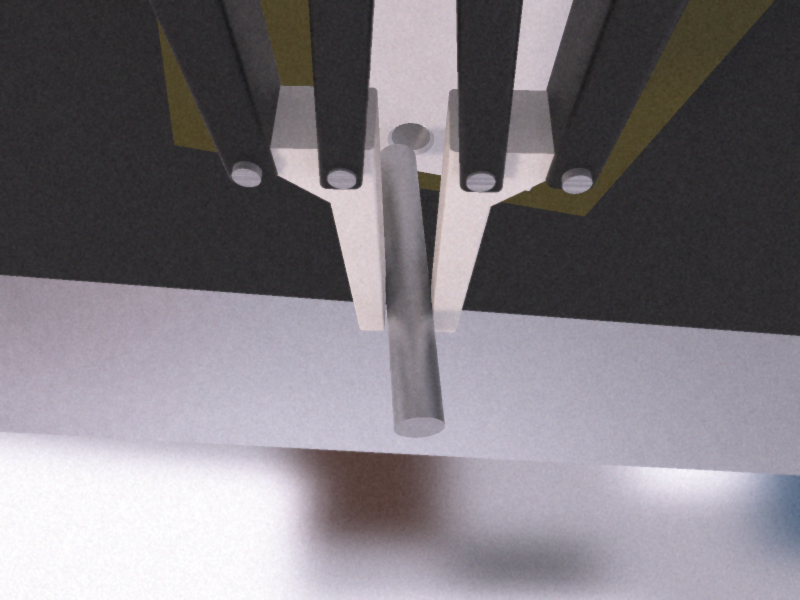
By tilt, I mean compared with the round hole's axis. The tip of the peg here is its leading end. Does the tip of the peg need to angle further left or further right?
Further right
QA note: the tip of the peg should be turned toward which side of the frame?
Right
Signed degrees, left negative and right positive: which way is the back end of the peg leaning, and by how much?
+5°
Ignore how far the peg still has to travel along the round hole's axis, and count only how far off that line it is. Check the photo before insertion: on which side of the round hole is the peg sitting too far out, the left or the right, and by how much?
The left, 4 mm
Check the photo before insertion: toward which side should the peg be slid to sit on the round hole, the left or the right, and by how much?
The right, 4 mm
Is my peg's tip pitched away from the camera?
Yes.
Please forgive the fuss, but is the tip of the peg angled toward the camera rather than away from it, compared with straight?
No
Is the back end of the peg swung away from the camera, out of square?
No
